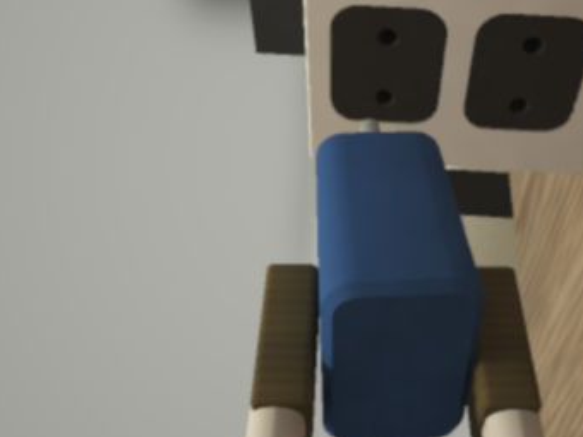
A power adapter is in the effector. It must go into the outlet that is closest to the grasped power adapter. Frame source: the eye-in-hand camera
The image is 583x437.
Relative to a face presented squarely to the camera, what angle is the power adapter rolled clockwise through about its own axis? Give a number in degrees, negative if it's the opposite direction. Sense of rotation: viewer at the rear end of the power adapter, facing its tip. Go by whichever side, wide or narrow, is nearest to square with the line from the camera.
8

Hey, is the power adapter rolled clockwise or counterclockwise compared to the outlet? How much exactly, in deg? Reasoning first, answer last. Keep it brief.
Across its tip, its midline runs from (359, 161) to (377, 160)
Matched to the outlet, that would run from (359, 161) to (377, 160)
So it's rolled about 0°
Answer: 0 degrees

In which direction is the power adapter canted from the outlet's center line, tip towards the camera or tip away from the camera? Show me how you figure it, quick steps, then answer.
If it were straight, the power adapter would be seen about 43° from end-on
It's seen about 35° from end-on
Its rear end leans 43 - 35 = 8° towards the camera, so its tip points away from the camera
Answer: Away

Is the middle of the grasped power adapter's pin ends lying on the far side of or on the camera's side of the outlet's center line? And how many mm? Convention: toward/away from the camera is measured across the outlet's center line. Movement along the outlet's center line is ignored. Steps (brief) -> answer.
Tip at (368, 161), outlet at (386, 69)
Gap along the axis ≈ 32.0 mm
Pushed straight in, it lands at (375, 79)
Its miss has a component of 10.9 px away from the camera
Scale that way ≈ 3.11 px/mm
Offset = 10.9 / 3.11 = 3.5 mm
Answer: Far side, 3.5 mm
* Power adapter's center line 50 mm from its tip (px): (393, 331)
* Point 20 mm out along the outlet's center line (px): (382, 117)
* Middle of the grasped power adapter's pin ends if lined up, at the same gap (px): (380, 150)
